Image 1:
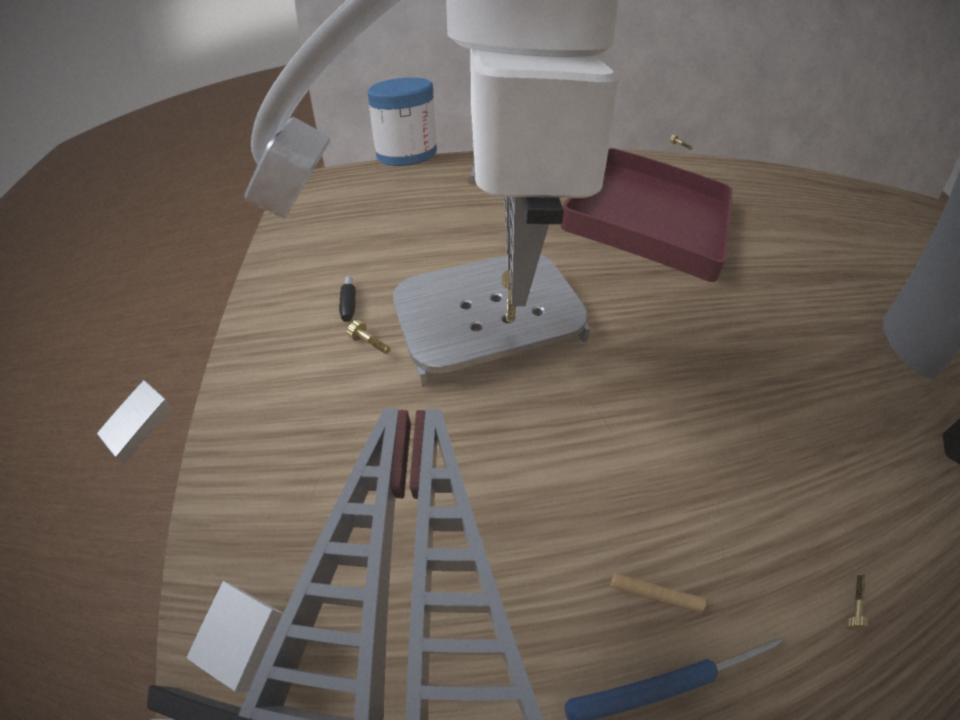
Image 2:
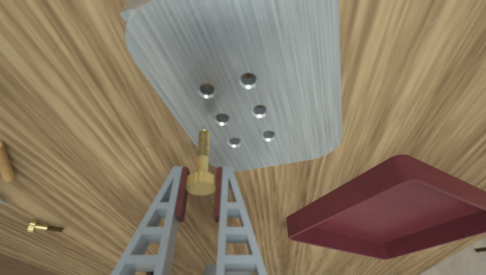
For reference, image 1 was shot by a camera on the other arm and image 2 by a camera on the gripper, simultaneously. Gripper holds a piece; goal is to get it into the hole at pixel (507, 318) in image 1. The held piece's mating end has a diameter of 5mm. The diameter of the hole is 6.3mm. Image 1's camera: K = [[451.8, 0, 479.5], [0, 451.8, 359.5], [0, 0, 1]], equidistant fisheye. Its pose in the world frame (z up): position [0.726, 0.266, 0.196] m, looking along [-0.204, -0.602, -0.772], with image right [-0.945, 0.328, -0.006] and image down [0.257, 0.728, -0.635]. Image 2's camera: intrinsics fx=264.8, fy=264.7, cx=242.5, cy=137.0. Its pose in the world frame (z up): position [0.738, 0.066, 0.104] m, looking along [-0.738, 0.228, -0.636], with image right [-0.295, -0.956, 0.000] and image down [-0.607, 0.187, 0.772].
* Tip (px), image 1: (510, 318)
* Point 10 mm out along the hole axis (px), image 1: (508, 305)
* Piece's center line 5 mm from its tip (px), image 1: (511, 311)
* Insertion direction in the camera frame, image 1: [0.01, 0.64, 0.77]
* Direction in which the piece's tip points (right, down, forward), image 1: [-0.01, 0.67, 0.74]
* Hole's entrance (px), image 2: (222, 119)
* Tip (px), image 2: (204, 132)
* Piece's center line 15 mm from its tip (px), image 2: (202, 159)
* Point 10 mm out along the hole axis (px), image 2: (221, 135)
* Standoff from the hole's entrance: 7.7 mm
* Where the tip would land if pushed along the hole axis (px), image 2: (205, 120)
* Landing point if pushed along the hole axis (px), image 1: (510, 328)
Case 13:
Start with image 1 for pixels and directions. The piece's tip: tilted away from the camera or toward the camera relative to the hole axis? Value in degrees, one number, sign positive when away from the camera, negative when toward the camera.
-3
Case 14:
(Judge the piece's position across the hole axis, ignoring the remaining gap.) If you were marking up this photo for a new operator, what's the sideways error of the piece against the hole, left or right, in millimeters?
Right, 1.7 mm
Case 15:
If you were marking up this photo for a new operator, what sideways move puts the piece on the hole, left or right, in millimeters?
Left, 1.7 mm
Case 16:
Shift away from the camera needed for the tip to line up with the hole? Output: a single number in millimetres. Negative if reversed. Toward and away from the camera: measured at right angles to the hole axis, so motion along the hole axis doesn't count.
+7.8
